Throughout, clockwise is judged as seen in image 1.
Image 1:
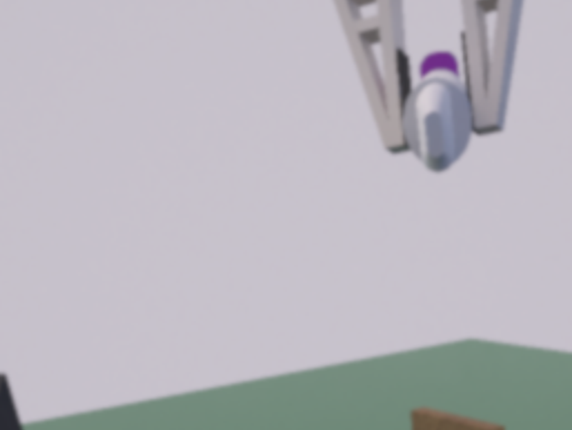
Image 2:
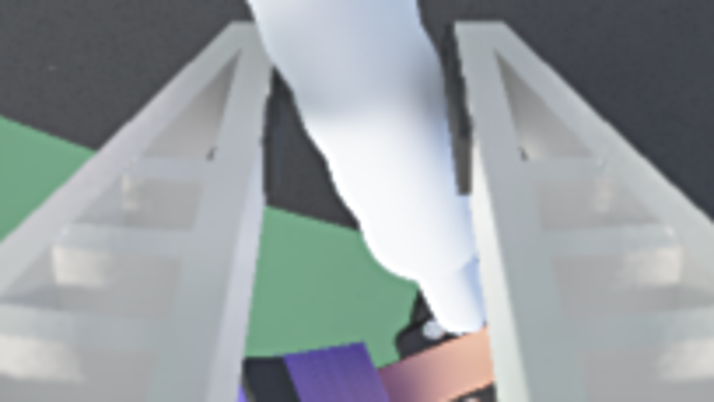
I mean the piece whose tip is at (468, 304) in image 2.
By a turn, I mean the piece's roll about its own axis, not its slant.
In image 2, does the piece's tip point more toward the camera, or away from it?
Away
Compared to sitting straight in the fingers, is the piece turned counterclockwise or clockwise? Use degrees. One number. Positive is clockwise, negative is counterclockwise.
7
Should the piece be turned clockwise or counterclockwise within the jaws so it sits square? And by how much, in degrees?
Counterclockwise, 7 degrees
